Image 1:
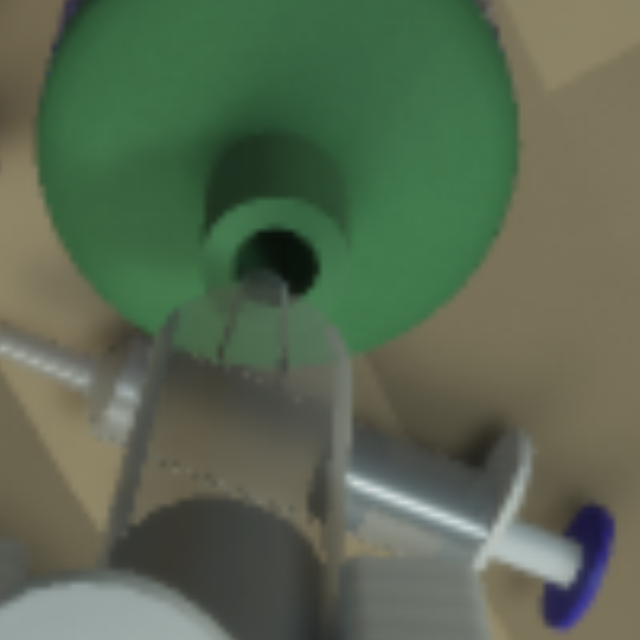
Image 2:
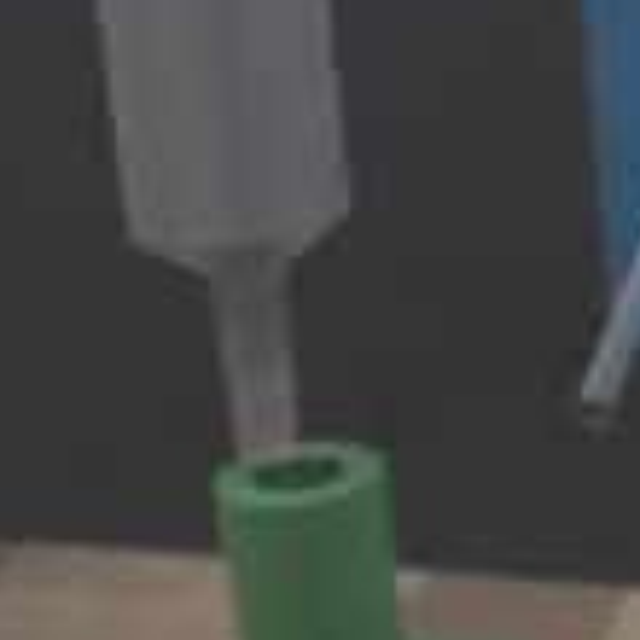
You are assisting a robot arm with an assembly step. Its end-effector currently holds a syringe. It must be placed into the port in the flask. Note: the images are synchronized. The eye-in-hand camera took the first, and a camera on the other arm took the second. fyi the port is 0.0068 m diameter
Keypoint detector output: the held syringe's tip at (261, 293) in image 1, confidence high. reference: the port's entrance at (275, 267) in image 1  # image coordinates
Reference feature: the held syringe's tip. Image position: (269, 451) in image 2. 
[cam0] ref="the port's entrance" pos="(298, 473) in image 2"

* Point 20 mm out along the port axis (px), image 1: (275, 381)
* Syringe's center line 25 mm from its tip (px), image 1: (241, 431)
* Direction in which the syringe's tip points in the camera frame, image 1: [0.11, -0.38, 0.92]
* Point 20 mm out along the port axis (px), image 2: (262, 201)
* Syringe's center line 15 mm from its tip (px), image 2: (242, 244)
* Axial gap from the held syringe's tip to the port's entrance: 2 mm
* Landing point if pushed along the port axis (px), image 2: (273, 477)
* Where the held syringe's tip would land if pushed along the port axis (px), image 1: (262, 283)
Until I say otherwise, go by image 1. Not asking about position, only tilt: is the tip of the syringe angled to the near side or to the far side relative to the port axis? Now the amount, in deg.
2° to the far side
